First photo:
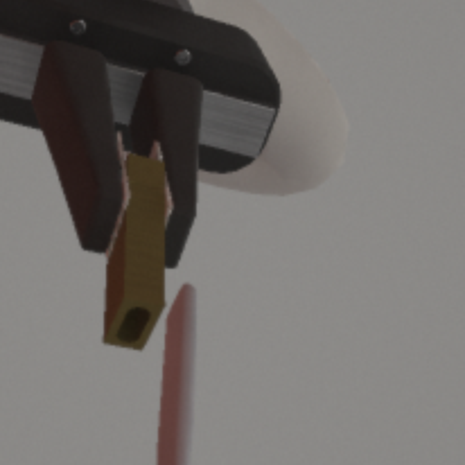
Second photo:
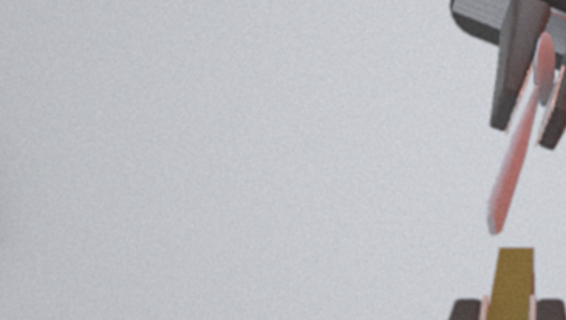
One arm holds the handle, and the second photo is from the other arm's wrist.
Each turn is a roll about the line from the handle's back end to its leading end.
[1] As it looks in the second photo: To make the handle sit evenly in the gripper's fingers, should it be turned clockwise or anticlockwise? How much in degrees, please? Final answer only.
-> clockwise, 26°

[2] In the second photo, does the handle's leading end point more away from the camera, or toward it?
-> toward
